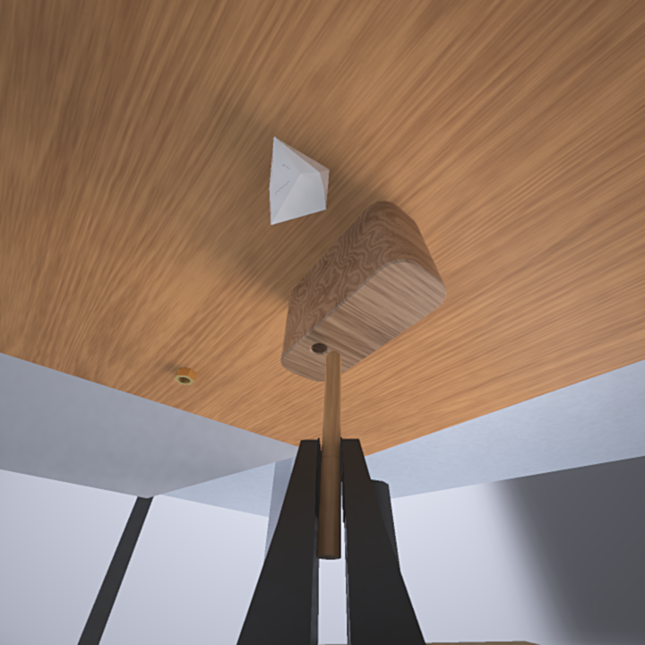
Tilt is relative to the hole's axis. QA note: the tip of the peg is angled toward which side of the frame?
Right

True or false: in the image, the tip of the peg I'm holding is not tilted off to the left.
True

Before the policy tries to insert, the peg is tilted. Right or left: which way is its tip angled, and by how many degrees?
Right, 2.1 degrees

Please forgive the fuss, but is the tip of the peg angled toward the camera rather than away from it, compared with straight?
No

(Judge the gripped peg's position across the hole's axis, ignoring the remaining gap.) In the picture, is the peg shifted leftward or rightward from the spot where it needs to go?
It's shifted rightward.

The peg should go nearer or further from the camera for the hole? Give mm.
Further, 1.9 mm.
